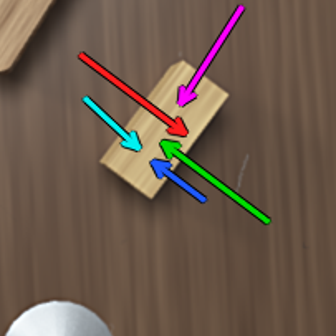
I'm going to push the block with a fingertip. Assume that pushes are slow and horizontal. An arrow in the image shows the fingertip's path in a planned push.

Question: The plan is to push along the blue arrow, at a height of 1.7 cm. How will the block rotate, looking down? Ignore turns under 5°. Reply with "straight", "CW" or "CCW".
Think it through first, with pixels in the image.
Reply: The push goes from (203, 199) to (154, 162).
In the image, it goes mostly left.
The center of mass is at (161, 129).
The push's line passes below the center of mass.
Pushing left, below the center of mass, turns it clockwise.
Answer: CW
